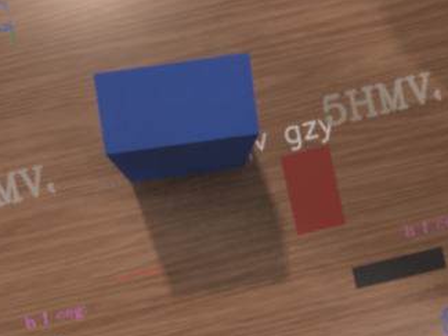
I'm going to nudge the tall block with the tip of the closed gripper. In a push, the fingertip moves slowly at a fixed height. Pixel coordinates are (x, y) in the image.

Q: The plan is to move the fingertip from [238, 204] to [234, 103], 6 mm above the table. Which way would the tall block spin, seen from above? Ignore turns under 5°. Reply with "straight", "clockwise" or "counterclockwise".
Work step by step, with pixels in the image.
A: In the image, it goes mostly up.
The center of mass is at [180, 128]. Projected to the push's height, it's at [183, 143].
The push's line passes right of the center of mass.
Pushing up, right of the center of mass, turns it counterclockwise.
Answer: counterclockwise
